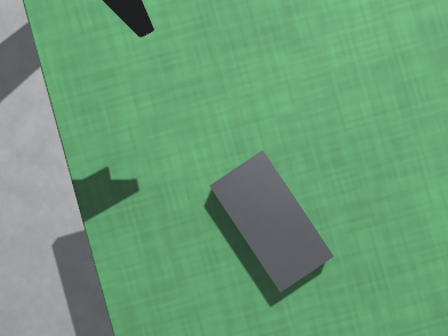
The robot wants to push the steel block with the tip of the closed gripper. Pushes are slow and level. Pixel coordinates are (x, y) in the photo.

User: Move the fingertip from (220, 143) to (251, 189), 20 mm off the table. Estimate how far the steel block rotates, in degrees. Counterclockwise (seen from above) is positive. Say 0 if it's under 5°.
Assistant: 0

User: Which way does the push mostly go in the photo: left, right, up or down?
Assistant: down
